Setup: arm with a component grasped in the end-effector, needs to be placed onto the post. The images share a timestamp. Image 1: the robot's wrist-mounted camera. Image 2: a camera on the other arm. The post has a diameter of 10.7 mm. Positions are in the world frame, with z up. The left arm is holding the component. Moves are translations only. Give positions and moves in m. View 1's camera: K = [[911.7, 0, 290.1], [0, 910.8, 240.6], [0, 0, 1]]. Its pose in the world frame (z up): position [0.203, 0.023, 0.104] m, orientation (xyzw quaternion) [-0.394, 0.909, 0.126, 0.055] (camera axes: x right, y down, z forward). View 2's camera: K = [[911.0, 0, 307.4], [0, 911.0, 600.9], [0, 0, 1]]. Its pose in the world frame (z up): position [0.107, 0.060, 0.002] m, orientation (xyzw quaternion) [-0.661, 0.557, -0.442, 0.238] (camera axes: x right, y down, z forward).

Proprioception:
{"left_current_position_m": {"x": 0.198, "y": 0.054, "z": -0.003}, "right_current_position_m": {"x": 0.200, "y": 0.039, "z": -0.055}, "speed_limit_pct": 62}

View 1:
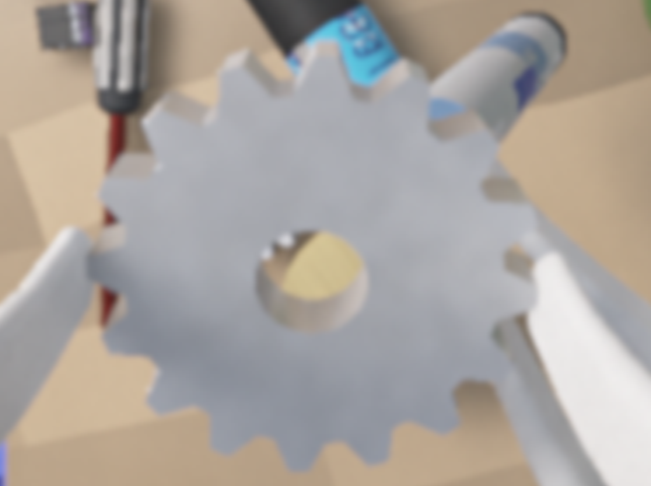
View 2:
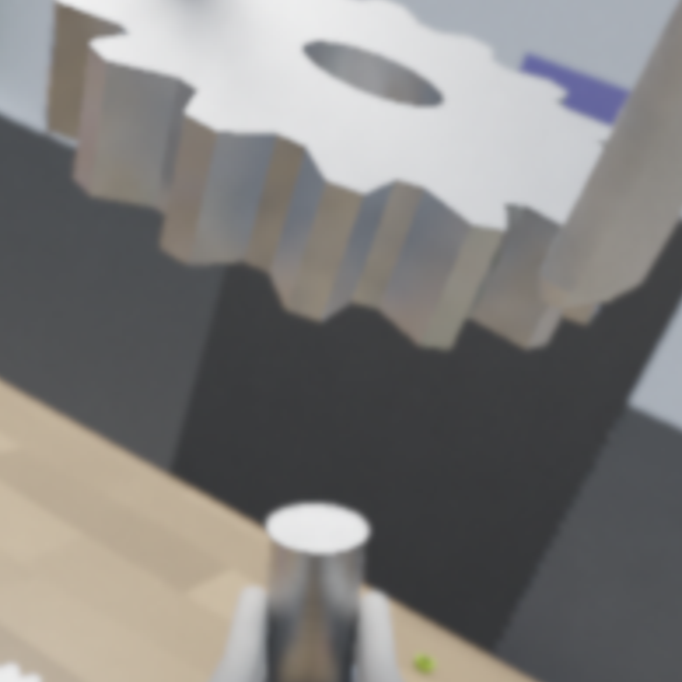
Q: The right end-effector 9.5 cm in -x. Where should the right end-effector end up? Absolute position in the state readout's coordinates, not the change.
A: {"x": 0.105, "y": 0.039, "z": -0.055}
